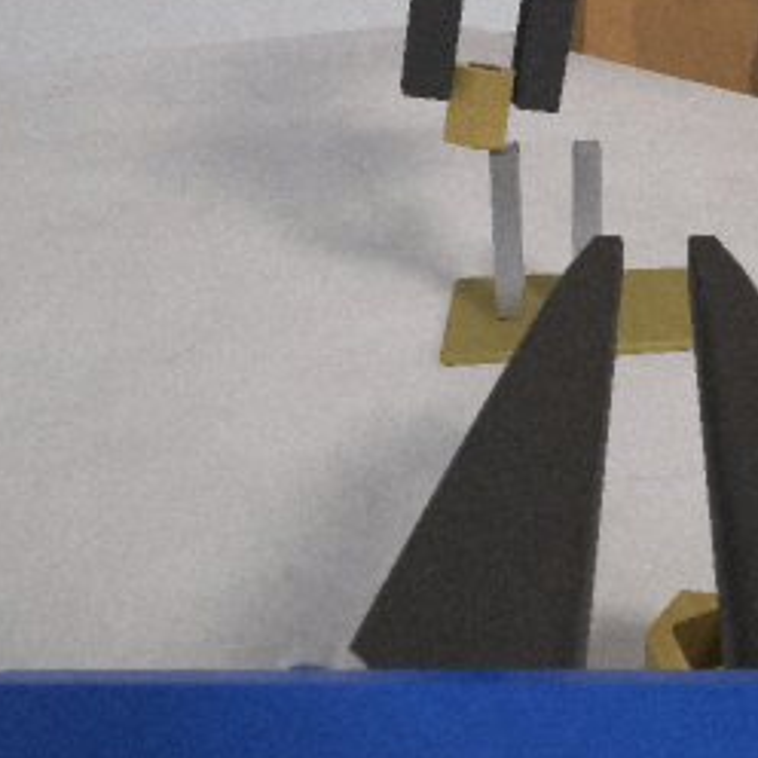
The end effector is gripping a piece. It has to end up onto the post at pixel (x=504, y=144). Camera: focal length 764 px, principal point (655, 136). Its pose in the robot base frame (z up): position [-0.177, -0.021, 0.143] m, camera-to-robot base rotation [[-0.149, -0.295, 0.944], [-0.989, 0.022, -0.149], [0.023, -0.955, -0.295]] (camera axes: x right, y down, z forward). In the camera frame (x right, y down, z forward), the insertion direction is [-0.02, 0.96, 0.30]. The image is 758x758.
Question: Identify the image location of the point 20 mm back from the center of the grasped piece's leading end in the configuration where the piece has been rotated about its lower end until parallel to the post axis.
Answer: (471, 79)
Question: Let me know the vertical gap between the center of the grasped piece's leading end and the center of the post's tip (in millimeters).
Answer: 2 mm
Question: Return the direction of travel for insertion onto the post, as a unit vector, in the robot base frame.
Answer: [0.00, 0.00, -1.00]
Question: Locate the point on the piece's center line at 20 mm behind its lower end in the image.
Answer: (482, 79)
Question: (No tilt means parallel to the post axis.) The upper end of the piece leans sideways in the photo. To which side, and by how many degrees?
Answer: Right, 10°
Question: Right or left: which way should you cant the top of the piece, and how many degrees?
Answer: Left, 10 degrees
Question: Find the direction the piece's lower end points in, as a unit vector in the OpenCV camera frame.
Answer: [-0.18, 0.96, 0.19]
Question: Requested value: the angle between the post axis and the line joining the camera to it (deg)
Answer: 72 deg
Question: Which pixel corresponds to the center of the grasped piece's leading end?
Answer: (474, 141)
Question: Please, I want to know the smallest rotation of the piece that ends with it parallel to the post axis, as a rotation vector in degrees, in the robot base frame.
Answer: [-10, -4, 0]
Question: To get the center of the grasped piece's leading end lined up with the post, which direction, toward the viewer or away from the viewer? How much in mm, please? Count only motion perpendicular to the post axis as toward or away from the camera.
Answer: Unclear from this view: probably between 0 mm and 14 mm away. A closer look or another angle would help.
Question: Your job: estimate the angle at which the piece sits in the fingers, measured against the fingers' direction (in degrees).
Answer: 0 deg
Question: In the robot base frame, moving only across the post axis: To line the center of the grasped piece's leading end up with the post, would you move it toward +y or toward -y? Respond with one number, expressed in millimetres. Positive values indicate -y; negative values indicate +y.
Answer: 9
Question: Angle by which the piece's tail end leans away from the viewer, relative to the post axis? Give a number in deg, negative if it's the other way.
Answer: 4
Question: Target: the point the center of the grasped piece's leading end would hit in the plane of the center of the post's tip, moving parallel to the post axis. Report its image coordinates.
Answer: (474, 147)
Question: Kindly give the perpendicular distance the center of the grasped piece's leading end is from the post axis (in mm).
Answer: 10 mm
